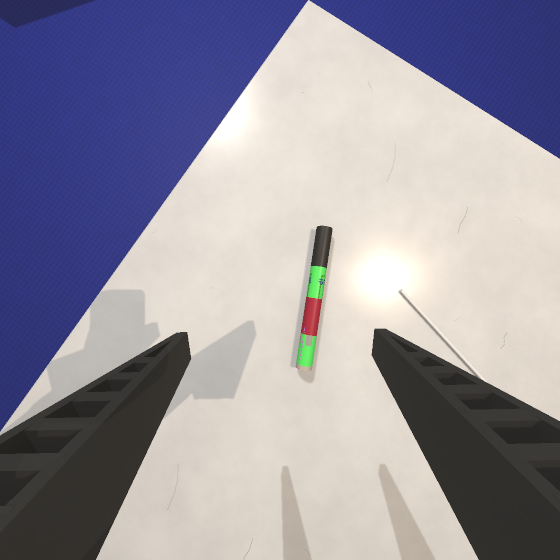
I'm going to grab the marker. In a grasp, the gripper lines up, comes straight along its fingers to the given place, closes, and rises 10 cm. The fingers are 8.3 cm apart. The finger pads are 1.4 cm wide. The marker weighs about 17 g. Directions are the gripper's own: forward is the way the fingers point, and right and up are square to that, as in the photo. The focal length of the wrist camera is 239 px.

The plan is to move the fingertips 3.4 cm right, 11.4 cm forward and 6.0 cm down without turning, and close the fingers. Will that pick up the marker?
Yes
